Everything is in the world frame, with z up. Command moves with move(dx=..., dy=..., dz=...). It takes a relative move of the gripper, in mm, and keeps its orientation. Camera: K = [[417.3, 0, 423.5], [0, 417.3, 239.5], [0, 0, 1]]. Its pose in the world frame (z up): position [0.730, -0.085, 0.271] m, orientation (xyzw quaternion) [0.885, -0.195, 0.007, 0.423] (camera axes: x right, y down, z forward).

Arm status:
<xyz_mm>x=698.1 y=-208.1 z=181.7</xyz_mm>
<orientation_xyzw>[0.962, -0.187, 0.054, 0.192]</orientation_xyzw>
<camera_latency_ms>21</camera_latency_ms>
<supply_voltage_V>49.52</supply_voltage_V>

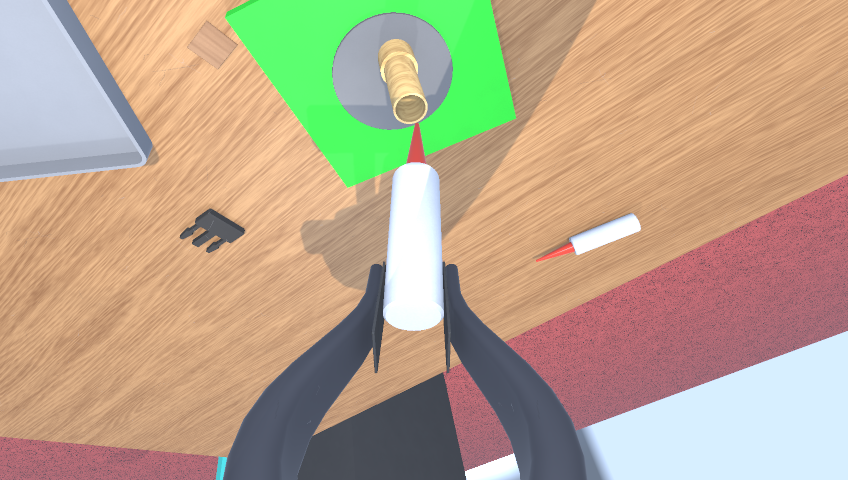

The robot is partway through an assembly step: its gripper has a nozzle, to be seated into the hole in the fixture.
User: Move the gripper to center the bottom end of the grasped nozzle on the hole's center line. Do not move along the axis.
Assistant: move(dx=-1.2, dy=-1.5, dz=0.0)
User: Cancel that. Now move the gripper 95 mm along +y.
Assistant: move(dx=0.0, dy=95.0, dz=0.0)
